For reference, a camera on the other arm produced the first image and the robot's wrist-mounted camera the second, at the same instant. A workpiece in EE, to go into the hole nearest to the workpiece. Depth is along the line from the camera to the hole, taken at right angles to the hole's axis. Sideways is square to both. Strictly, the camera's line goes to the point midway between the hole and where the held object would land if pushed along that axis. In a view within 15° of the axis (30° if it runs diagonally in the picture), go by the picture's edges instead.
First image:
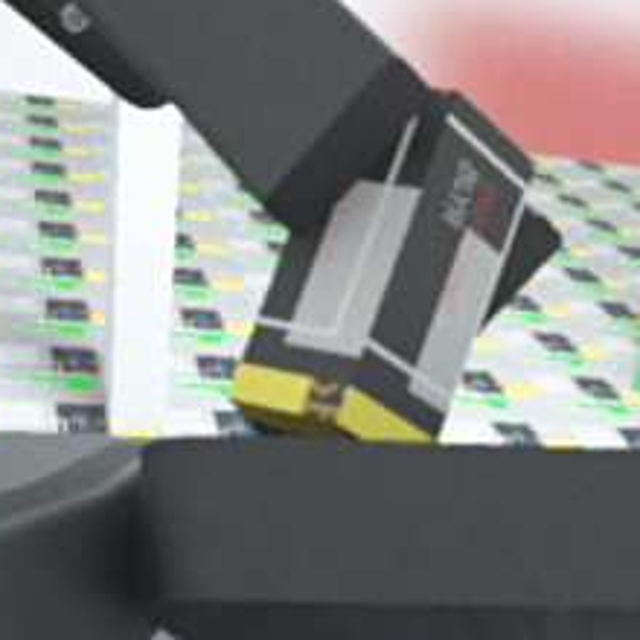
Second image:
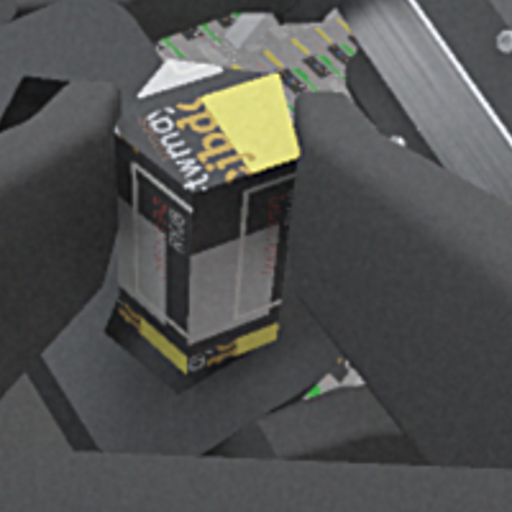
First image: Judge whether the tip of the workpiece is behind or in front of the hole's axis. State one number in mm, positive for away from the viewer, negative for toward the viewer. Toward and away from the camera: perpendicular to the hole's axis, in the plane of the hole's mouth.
-1.7
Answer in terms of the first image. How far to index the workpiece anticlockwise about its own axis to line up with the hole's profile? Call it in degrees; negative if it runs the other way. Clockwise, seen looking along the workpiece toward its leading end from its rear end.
+9.5
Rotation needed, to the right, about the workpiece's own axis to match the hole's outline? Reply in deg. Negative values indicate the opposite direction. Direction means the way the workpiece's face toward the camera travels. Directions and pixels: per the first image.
+9.5
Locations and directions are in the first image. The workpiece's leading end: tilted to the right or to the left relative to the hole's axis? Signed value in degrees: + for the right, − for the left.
-18.4
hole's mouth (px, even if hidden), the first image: (334, 488)
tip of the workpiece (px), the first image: (324, 443)
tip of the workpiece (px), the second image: (201, 306)
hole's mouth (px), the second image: (182, 316)
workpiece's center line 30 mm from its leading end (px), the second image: (208, 167)
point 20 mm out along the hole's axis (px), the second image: (208, 266)
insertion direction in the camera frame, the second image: [-0.20, 0.40, 0.90]
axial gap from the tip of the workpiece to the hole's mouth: 4.7 mm
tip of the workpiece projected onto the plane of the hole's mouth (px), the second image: (195, 316)
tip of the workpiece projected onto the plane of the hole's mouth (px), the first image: (323, 484)
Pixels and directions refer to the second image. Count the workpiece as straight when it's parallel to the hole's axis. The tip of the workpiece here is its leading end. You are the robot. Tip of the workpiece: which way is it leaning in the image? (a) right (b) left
a
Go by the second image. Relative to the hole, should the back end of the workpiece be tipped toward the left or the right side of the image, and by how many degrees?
Toward the right side, 15.5 degrees
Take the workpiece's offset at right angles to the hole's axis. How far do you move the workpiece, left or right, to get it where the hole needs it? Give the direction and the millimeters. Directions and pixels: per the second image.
1.9 mm left
